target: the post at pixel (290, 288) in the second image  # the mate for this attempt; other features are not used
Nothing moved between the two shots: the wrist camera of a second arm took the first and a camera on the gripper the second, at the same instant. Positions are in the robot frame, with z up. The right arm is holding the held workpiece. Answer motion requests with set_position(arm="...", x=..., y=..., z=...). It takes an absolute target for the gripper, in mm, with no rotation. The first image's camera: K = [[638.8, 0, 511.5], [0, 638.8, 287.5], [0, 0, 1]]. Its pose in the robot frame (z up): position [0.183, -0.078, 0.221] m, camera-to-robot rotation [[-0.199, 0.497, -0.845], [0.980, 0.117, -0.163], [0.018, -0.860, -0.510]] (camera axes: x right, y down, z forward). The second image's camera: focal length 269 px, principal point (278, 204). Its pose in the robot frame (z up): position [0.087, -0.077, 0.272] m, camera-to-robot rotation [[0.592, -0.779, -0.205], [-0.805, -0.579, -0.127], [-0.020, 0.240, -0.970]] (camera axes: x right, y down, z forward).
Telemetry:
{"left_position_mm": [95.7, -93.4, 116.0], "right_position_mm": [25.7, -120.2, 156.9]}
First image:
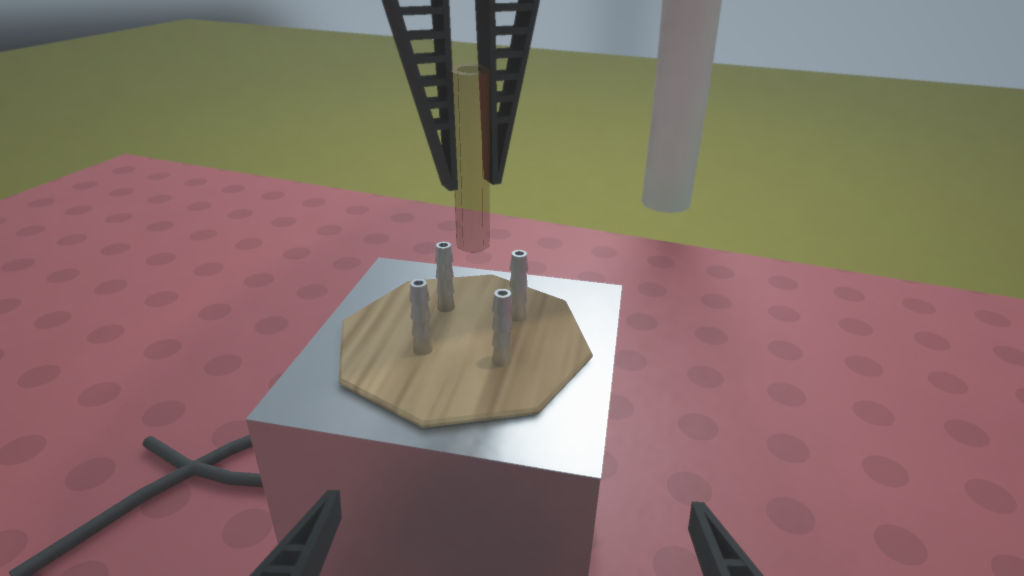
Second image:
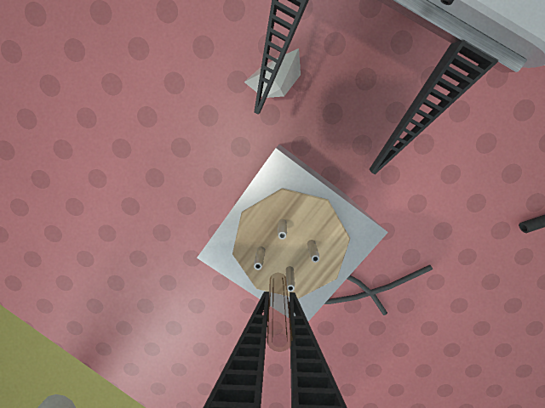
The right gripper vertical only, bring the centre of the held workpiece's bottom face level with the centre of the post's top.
set_position(arm="right", x=25.7, y=-120.2, z=155.5)

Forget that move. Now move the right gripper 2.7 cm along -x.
set_position(arm="right", x=-1.3, y=-120.2, z=156.9)
